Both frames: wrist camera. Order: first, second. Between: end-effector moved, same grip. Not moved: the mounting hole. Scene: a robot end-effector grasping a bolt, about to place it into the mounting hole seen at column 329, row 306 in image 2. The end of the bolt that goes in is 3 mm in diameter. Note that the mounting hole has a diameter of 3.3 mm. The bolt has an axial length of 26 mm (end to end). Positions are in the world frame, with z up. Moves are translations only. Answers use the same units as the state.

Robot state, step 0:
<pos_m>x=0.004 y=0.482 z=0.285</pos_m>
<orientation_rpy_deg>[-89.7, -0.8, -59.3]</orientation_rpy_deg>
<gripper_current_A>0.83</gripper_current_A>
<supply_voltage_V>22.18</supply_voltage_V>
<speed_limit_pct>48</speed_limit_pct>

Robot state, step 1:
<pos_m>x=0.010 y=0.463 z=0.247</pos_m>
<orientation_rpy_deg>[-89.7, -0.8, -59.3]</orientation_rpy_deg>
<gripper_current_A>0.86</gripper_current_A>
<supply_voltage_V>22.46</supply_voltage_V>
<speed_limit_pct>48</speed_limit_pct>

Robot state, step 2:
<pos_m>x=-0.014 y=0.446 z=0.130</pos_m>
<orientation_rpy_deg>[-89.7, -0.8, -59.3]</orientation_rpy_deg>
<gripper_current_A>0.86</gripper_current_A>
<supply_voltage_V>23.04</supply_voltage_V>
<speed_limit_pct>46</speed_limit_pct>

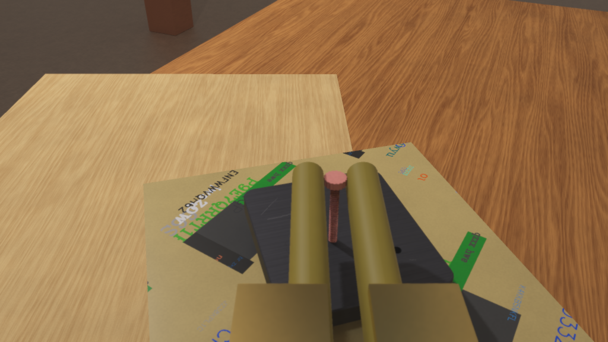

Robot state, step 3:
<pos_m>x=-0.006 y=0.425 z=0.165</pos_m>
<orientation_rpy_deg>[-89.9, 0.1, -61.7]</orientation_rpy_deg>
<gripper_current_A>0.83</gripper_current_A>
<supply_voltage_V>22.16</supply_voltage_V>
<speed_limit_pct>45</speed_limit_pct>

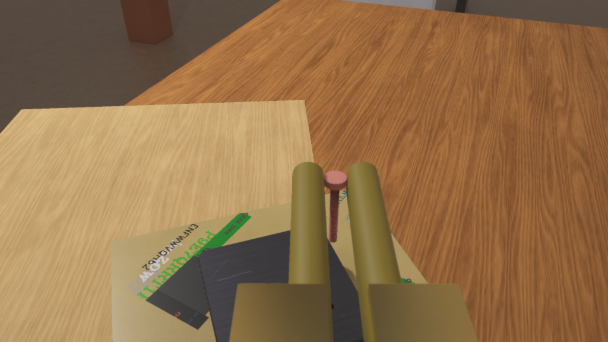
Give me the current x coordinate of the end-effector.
-0.006 m

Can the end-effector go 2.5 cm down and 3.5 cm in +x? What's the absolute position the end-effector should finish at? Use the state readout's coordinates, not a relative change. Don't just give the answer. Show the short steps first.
Now at x=-0.006 y=0.425 z=0.165
Move by x=0.035 y=0.000 z=-0.025
x: -0.006 + 0.035 = 0.029
y: 0.425 + 0.000 = 0.425
z: 0.165 - 0.025 = 0.140
=> x=0.029 y=0.425 z=0.140
